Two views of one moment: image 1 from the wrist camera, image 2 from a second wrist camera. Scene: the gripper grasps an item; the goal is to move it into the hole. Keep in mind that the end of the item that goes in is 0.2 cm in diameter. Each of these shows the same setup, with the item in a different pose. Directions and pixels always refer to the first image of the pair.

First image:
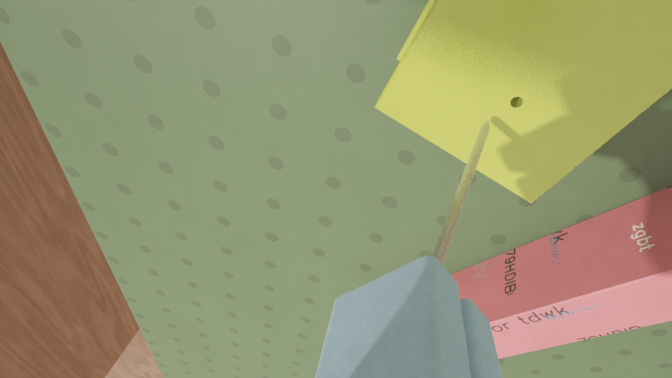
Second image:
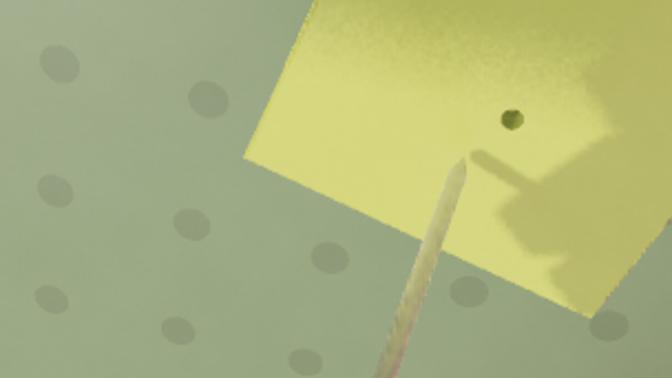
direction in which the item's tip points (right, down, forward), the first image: [0.34, -0.75, 0.56]

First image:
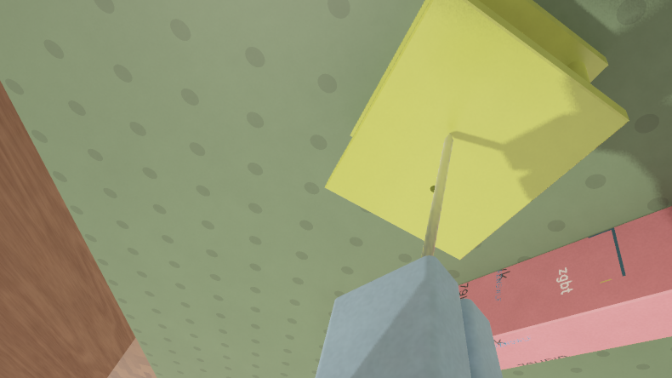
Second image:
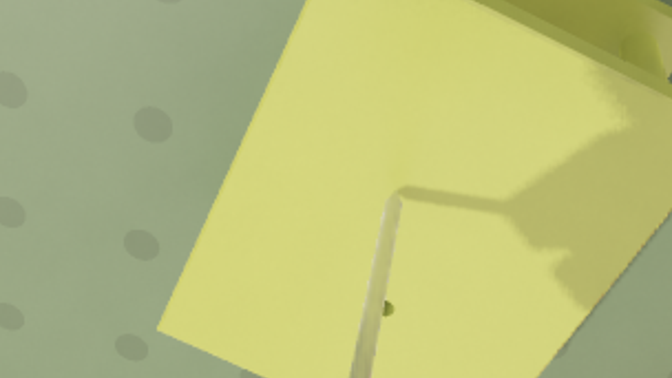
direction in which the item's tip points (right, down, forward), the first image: [0.19, -0.72, 0.67]
